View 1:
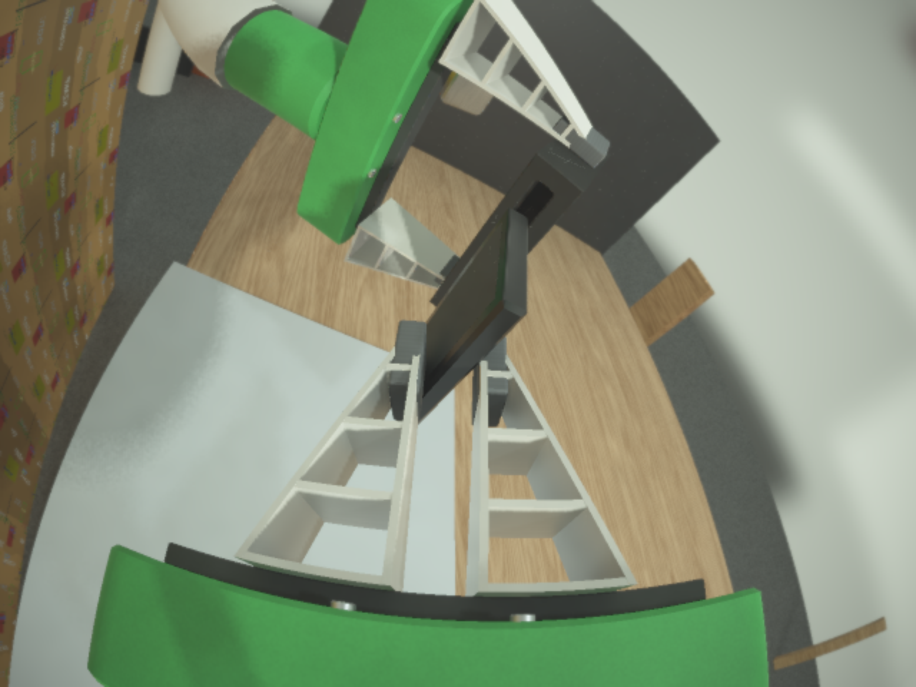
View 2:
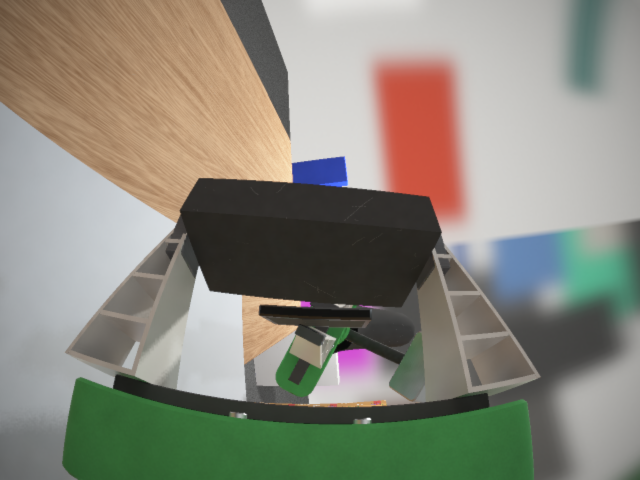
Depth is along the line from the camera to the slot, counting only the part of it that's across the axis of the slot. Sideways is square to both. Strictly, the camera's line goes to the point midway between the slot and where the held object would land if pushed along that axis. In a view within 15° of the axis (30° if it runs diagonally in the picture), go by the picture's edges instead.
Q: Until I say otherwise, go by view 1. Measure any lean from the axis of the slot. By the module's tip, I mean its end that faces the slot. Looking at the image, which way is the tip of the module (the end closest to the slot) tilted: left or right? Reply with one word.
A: left
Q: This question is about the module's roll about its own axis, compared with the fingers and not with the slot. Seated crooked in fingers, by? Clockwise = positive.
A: +25°
